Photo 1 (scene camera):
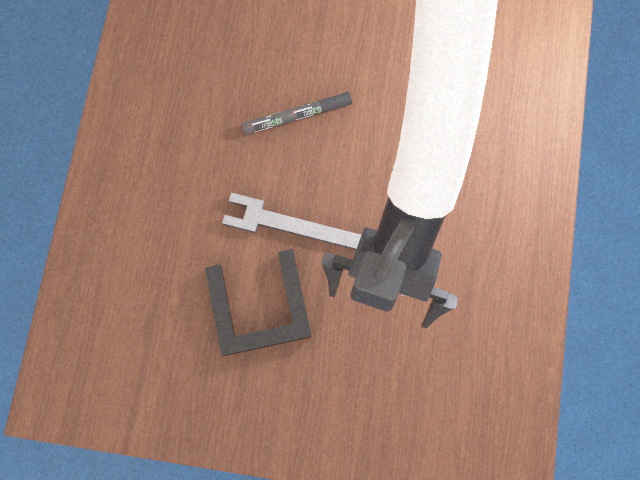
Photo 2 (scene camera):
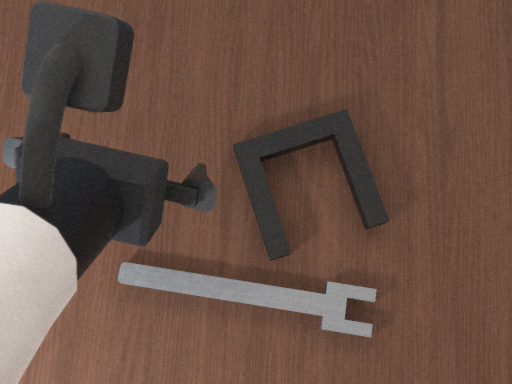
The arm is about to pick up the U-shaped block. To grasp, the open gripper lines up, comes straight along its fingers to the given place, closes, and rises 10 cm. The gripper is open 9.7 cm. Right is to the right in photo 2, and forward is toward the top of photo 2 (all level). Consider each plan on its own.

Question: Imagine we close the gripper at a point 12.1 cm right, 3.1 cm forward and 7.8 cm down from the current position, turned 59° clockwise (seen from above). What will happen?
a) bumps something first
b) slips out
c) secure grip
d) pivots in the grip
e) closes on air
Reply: c

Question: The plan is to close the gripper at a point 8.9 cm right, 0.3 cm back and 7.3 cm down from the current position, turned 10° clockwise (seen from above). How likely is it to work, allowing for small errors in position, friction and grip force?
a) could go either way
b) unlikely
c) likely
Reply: b

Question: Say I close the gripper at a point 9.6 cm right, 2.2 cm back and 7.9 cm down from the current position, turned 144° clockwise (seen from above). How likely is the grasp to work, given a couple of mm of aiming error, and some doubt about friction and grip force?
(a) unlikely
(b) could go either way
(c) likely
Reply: c
